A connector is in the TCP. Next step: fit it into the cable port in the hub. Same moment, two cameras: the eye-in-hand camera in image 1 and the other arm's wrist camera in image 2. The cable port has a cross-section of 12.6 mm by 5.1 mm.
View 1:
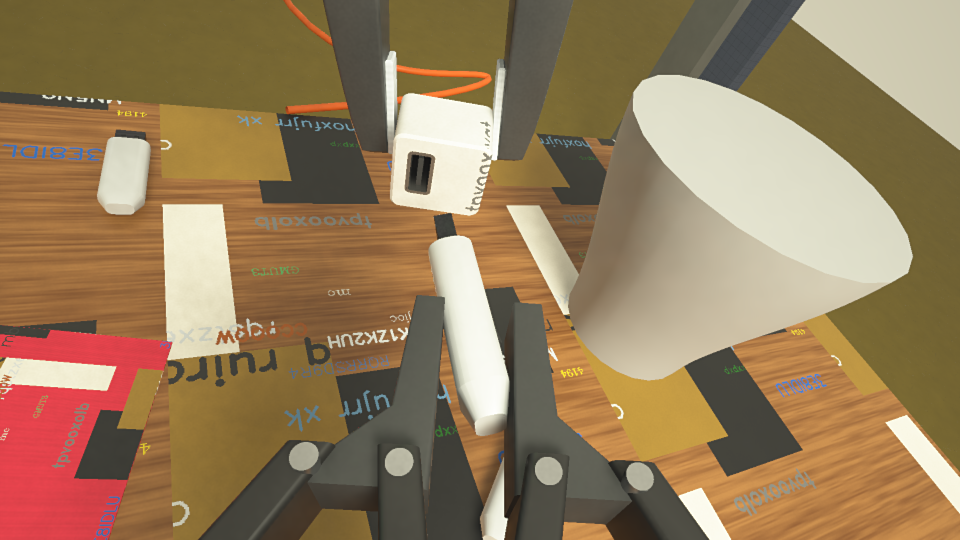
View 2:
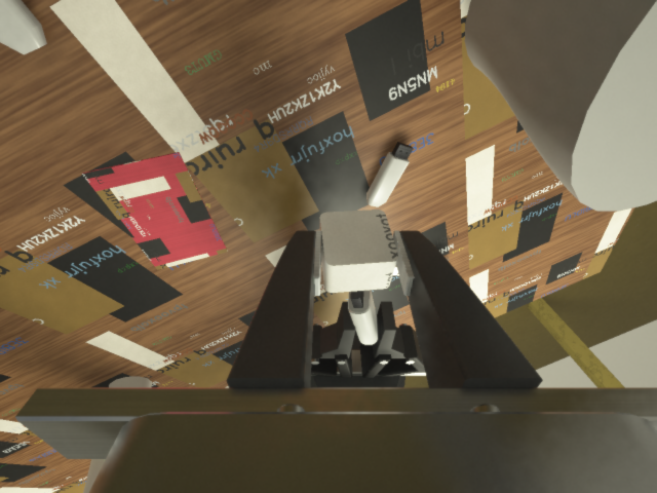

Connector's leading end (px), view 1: [444, 229]
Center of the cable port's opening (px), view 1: [419, 173]
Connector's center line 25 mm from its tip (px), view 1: [464, 314]
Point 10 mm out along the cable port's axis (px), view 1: [415, 201]
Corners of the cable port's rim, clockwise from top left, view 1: [411, 153], [431, 157], [426, 192], [407, 189]
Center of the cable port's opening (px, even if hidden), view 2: [340, 267]
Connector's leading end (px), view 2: [356, 286]
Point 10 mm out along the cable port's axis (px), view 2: [339, 281]
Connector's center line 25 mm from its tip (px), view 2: [363, 313]
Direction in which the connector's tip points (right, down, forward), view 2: [-0.22, -0.63, -0.75]
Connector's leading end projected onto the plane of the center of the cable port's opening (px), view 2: [360, 263]
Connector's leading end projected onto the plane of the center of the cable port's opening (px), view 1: [449, 182]
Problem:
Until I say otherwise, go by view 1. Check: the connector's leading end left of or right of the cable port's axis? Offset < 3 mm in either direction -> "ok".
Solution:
Right
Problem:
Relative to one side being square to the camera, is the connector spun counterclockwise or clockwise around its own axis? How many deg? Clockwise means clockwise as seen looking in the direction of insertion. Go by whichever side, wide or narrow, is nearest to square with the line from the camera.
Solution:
4° clockwise
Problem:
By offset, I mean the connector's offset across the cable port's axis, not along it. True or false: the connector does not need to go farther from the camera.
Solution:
True
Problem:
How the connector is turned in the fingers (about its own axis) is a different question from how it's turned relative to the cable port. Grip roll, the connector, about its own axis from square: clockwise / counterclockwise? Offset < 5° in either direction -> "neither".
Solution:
Counterclockwise
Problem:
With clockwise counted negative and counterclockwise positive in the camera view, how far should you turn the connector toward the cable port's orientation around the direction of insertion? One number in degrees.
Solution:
-13°
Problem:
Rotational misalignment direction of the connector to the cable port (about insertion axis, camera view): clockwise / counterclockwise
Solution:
counterclockwise
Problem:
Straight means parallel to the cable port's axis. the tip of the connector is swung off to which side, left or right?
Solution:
left
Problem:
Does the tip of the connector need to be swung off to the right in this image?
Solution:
Yes.
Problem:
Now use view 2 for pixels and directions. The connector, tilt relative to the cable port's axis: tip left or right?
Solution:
Left
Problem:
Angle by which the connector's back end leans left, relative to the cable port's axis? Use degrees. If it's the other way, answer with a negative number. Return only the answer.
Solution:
-14
